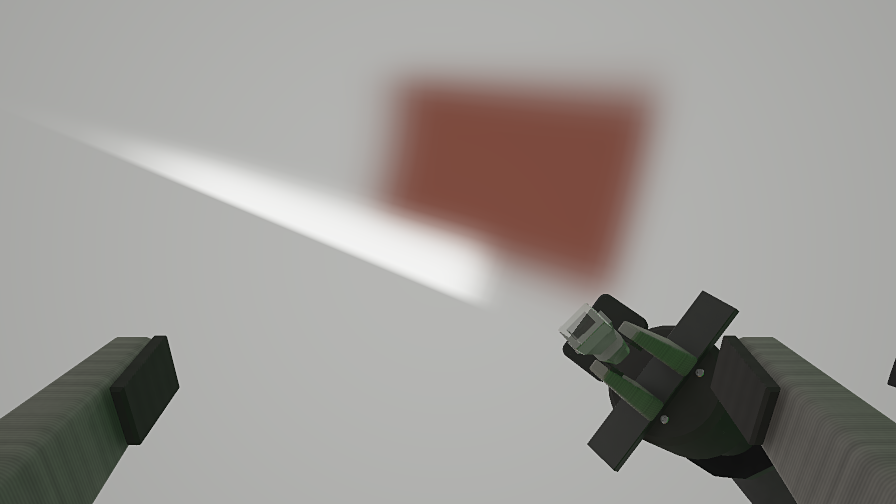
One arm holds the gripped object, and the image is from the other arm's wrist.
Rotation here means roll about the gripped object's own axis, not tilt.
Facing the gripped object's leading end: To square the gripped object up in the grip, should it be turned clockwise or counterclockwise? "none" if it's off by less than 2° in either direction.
counterclockwise
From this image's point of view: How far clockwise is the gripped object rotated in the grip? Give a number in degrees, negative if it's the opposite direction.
9
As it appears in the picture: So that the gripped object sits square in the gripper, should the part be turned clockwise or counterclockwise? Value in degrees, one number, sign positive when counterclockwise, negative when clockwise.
9
